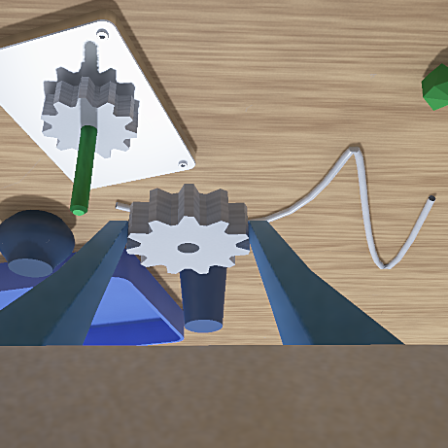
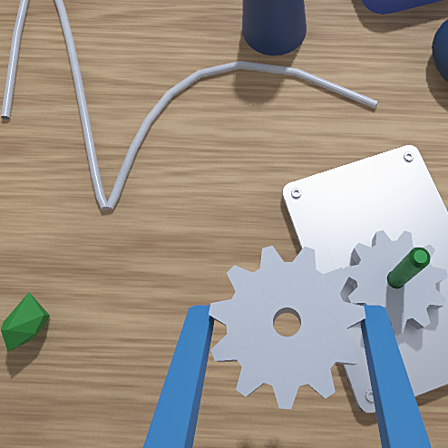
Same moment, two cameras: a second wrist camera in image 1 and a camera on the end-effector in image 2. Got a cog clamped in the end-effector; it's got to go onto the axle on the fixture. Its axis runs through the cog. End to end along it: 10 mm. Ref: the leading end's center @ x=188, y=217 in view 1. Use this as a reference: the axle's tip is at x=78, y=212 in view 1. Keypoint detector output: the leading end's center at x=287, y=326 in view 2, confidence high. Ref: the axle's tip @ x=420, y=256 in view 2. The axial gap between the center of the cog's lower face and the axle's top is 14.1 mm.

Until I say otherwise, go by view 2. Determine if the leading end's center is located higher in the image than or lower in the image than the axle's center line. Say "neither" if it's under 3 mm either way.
Lower
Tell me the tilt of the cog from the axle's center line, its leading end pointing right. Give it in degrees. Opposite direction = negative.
0
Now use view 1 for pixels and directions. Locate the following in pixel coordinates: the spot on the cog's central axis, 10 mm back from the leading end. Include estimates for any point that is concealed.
x=188, y=246
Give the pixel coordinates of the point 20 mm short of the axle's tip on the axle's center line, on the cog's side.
x=71, y=265
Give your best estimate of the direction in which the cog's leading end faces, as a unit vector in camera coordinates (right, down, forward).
[0.00, -0.84, 0.54]
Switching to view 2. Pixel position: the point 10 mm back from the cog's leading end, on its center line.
x=286, y=322
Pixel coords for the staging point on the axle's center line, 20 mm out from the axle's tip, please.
x=439, y=239
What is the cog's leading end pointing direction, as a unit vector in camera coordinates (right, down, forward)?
[0.00, 0.37, 0.93]
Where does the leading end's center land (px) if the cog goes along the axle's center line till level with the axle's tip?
x=287, y=331
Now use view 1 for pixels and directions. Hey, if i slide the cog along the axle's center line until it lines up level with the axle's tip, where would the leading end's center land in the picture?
x=188, y=178
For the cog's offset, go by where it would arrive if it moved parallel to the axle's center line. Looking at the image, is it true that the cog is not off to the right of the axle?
No
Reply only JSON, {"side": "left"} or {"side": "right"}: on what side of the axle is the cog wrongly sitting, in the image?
{"side": "right"}
